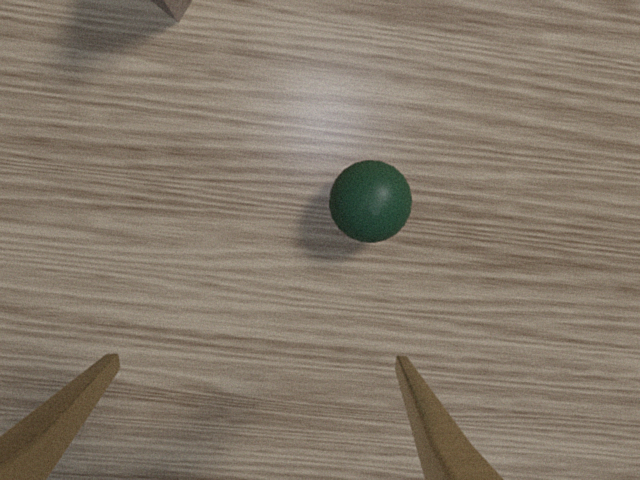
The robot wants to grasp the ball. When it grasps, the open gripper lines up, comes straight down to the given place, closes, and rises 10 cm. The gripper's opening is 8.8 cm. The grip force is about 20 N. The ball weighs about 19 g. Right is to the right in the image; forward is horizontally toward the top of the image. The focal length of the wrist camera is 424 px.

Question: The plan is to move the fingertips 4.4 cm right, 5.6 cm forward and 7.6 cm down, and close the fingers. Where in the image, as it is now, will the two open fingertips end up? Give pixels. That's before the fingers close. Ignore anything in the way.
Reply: (274, 155) and (468, 158)

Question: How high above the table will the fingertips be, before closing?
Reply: 2.4 cm

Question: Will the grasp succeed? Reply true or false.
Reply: false

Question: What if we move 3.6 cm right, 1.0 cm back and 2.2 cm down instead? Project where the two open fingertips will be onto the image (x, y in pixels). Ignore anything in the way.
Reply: (244, 349) and (477, 351)

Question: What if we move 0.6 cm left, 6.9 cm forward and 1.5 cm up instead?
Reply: (20, 142) and (396, 148)

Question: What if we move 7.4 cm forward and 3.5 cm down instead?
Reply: (133, 114) and (388, 118)

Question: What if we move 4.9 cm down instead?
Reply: (169, 295) and (375, 297)
